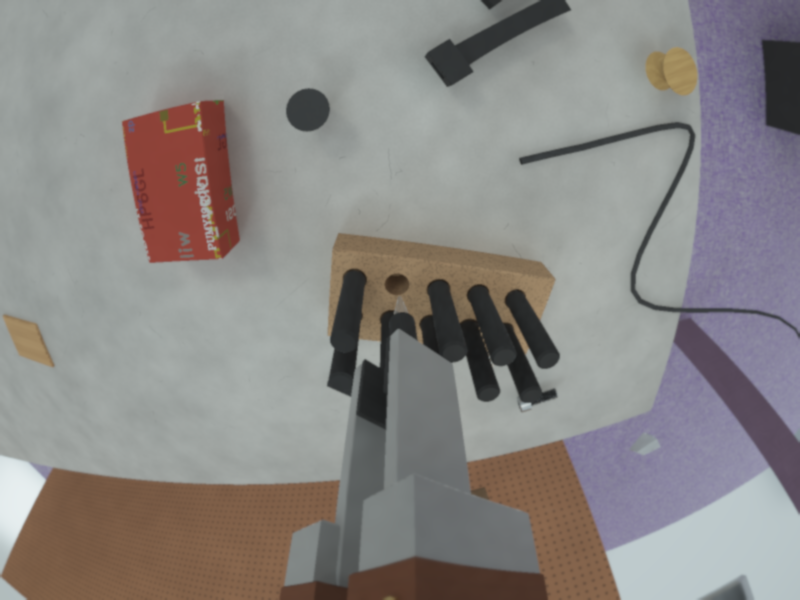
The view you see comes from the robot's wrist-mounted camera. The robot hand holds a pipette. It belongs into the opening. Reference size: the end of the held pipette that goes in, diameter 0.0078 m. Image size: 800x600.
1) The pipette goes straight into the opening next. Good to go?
Yes. It's lined up and straight, so guide it straight in.
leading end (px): (399, 297)
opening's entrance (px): (397, 284)
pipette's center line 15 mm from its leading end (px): (401, 314)
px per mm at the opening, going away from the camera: 1.9
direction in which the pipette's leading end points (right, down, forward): [-0.05, -0.49, 0.87]
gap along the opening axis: 11 mm
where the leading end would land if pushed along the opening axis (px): (399, 286)
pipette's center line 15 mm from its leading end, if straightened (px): (400, 315)
